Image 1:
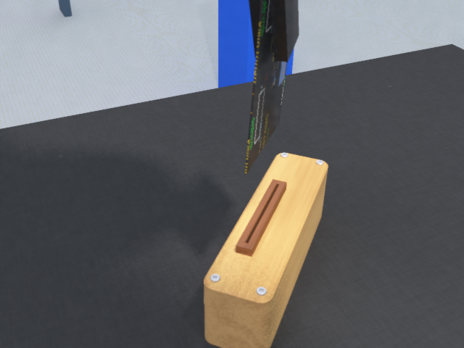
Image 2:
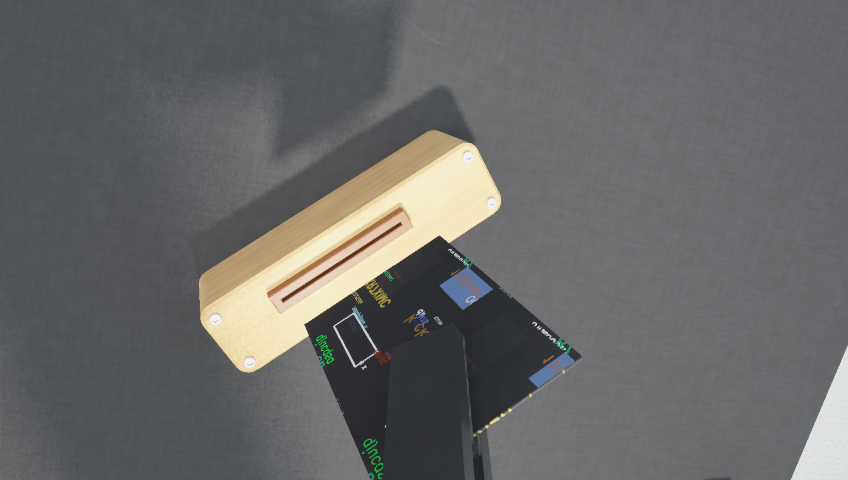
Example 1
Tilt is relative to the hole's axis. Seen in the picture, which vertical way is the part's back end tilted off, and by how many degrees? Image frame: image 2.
Down, 3°
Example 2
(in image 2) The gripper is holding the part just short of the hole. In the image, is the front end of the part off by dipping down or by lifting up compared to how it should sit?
up
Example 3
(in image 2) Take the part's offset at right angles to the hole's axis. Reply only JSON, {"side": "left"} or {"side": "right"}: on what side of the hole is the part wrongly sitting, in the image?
{"side": "right"}
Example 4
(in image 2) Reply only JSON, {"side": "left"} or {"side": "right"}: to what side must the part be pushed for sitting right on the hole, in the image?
{"side": "left"}
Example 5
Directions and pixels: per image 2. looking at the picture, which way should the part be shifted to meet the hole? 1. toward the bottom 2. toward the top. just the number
1
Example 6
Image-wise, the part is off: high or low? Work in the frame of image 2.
High
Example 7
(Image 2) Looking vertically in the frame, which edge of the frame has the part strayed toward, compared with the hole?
The top edge
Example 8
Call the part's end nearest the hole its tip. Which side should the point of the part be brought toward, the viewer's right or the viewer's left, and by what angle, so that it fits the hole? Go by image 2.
The viewer's right, 2°
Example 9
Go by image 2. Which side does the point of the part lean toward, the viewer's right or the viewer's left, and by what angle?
The viewer's left, 2°
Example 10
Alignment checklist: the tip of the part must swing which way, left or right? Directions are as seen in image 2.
right
